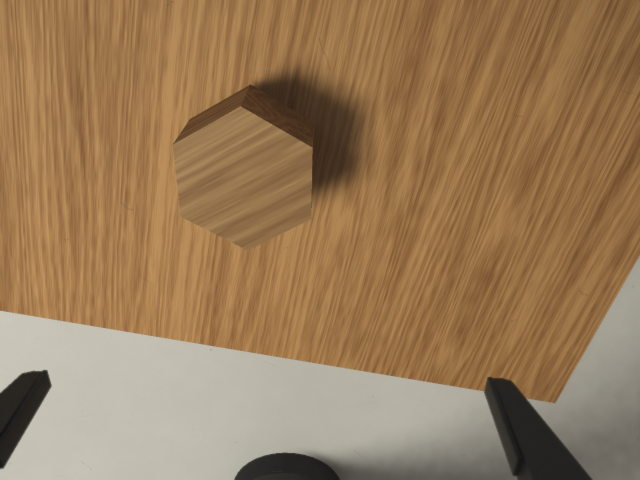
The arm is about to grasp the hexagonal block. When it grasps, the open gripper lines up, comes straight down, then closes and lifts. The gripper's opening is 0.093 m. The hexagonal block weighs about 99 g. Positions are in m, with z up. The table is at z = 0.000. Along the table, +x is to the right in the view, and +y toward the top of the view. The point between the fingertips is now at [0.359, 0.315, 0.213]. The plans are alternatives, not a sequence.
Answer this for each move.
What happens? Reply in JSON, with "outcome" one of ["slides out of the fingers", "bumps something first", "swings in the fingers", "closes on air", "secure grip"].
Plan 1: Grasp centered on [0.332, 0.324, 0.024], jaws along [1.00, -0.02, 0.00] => {"outcome": "slides out of the fingers"}
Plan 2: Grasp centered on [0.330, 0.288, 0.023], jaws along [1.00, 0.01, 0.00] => {"outcome": "secure grip"}
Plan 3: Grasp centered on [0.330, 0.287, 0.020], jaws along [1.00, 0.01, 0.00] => {"outcome": "secure grip"}
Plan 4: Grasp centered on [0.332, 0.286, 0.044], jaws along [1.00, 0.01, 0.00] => {"outcome": "closes on air"}
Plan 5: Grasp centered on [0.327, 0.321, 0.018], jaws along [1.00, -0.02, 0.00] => {"outcome": "slides out of the fingers"}
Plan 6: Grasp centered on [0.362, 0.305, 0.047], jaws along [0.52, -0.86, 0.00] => {"outcome": "closes on air"}
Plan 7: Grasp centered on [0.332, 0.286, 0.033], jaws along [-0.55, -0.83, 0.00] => {"outcome": "secure grip"}
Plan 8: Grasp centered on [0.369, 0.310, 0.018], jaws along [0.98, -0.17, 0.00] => {"outcome": "bumps something first"}
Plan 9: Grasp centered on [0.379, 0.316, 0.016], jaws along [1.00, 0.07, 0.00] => {"outcome": "bumps something first"}
